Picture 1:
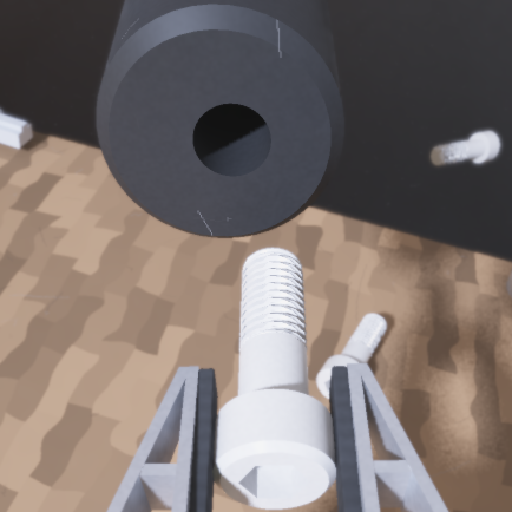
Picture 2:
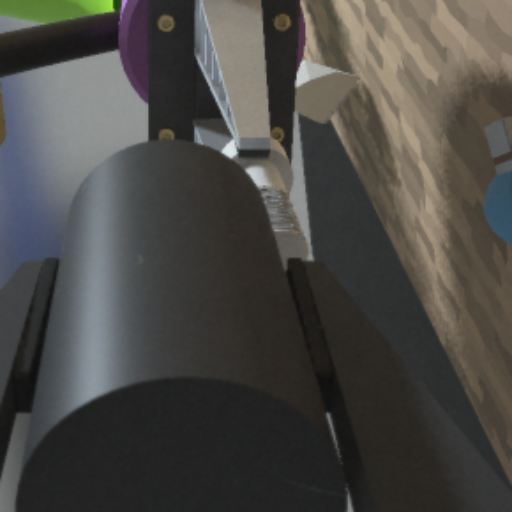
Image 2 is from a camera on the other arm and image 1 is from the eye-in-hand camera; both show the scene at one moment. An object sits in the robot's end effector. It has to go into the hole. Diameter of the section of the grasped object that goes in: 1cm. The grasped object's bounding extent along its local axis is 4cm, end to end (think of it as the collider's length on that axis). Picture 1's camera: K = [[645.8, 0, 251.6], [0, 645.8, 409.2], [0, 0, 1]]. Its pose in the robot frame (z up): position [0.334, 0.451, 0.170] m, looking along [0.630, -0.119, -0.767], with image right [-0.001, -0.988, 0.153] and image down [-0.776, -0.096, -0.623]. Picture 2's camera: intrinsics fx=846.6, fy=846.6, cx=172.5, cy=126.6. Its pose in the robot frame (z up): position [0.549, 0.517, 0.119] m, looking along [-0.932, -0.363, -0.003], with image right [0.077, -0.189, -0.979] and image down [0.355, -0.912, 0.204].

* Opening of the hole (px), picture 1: [231, 141]
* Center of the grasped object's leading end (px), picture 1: [272, 270]
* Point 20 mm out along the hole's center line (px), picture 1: [227, 235]
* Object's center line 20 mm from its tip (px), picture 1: [273, 363]
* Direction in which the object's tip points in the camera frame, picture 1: [0.01, -0.79, 0.61]
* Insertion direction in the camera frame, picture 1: [0.01, -0.81, 0.59]
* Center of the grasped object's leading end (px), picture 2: [282, 254]
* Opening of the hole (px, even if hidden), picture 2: [163, 235]
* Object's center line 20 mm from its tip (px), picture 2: [265, 203]
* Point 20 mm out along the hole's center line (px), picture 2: [161, 186]
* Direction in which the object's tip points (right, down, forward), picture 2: [0.05, 0.37, -0.93]
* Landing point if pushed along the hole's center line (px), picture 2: [284, 260]
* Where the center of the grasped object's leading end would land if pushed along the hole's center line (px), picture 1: [272, 261]

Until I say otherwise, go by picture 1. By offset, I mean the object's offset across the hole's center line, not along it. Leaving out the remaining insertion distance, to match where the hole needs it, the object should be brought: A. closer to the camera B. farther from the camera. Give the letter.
A

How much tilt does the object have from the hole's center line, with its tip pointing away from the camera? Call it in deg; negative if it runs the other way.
1

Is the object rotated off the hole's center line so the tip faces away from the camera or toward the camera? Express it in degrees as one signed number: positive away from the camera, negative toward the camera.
1

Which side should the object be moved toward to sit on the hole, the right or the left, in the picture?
left

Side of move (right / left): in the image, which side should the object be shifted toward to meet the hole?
Left
